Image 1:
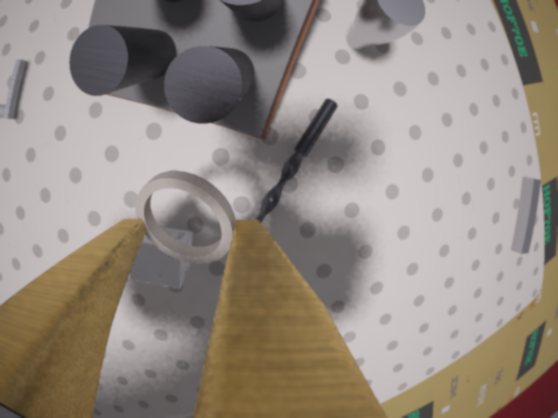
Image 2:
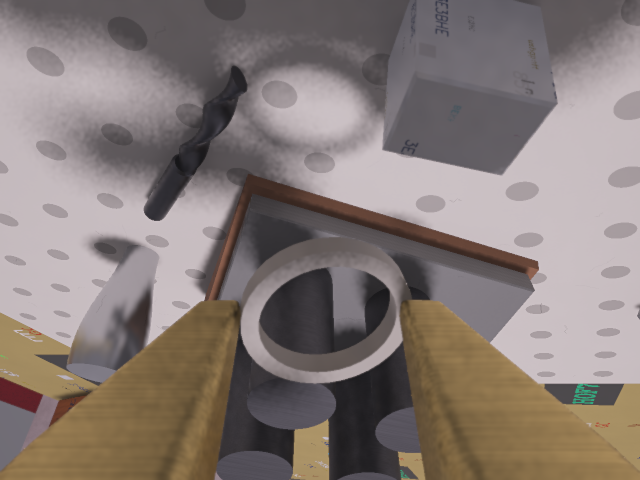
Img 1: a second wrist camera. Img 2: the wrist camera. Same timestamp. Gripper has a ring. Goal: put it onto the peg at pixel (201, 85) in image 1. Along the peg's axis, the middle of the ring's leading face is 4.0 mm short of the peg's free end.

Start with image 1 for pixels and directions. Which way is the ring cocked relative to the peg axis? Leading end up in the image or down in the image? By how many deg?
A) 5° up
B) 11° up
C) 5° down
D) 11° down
A
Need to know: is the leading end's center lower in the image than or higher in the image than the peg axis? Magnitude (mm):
lower, 37.6 mm
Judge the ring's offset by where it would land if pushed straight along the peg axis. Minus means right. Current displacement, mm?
7.7 mm
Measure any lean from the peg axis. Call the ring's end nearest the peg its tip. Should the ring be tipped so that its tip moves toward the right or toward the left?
Its tip should move toward the left.
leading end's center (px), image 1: x=187, y=215
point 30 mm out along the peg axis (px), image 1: x=158, y=107
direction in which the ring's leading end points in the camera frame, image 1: [0.15, -0.57, 0.81]
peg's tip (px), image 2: x=291, y=404
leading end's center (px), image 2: x=324, y=306
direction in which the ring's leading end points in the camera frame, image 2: [-0.15, -0.55, 0.83]
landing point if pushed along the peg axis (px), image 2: x=324, y=291
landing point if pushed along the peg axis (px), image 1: x=190, y=209
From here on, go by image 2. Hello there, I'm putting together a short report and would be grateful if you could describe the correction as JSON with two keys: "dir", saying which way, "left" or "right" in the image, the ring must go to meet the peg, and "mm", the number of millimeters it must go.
{"dir": "left", "mm": 6.4}
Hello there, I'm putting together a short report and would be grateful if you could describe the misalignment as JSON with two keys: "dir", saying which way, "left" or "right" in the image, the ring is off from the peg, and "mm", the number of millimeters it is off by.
{"dir": "right", "mm": 6.4}
